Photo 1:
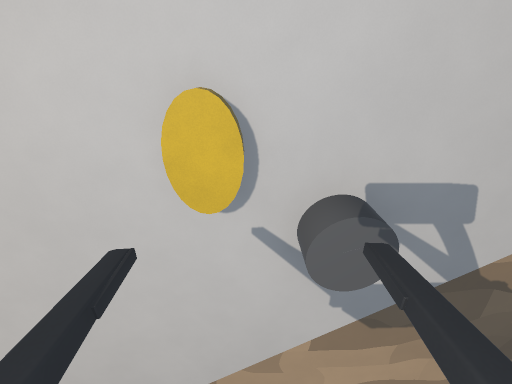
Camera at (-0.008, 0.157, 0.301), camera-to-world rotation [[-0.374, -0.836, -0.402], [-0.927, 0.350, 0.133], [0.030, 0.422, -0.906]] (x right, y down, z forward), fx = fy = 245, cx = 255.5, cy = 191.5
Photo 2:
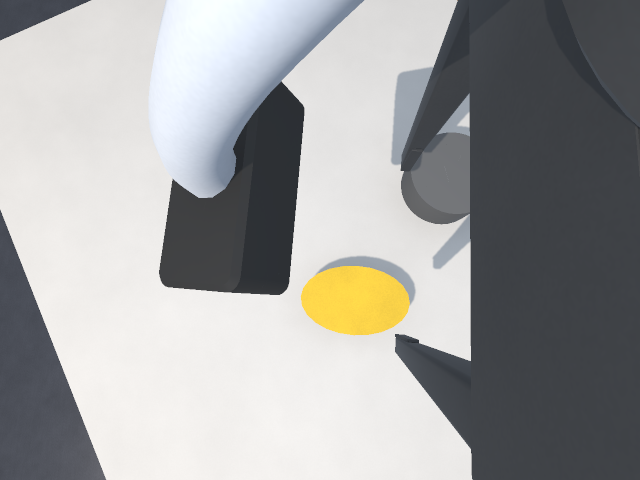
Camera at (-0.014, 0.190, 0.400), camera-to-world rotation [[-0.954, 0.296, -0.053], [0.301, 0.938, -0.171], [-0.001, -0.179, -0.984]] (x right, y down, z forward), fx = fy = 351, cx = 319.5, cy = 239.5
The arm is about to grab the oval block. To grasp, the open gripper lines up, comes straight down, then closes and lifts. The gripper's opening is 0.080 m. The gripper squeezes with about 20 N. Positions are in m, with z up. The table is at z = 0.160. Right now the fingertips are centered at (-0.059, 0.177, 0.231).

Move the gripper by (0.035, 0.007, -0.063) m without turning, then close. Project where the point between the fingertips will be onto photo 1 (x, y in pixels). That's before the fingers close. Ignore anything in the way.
(212, 130)

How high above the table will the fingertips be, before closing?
0.008 m

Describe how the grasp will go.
It's held firmly, and lifts cleanly.

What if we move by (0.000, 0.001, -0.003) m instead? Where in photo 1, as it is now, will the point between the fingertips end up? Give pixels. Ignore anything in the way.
(249, 245)

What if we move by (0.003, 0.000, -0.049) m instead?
(247, 186)

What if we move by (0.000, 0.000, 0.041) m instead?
(253, 380)

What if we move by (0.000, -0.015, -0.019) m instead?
(283, 209)

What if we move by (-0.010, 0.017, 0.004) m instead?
(217, 292)

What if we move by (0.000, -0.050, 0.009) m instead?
(408, 215)

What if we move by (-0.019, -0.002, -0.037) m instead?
(268, 231)

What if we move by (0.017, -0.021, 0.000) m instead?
(293, 189)
